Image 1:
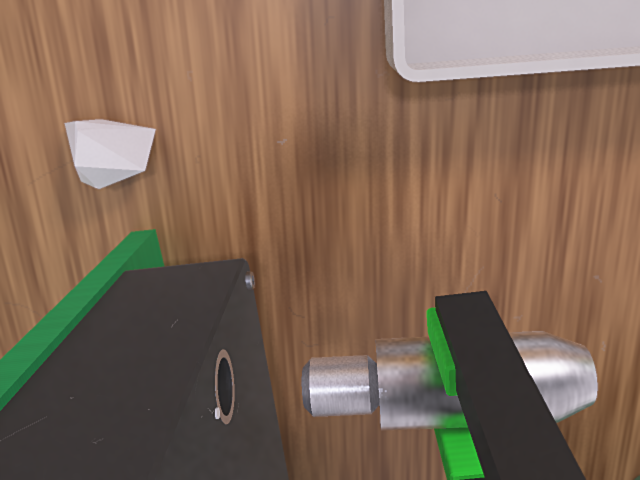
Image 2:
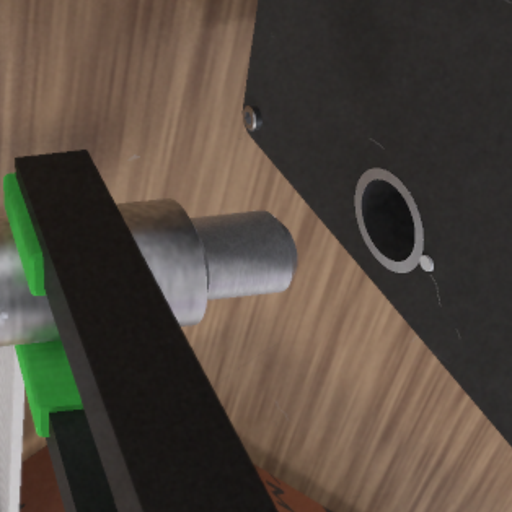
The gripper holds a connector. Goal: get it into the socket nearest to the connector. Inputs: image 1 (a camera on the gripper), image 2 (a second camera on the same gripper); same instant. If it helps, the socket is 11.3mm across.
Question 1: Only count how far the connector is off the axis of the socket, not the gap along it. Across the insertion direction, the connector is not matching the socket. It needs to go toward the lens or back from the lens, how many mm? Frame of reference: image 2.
Back from the lens, 2 mm.

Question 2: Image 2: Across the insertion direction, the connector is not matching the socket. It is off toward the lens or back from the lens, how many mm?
Toward the lens, 2 mm.

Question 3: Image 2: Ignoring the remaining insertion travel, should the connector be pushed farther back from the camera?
Yes.

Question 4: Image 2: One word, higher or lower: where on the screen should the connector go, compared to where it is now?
higher

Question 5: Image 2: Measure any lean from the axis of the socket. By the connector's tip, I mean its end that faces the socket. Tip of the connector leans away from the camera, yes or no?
Yes

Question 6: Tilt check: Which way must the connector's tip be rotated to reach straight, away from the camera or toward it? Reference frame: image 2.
The tip must be rotated 2° toward the camera.
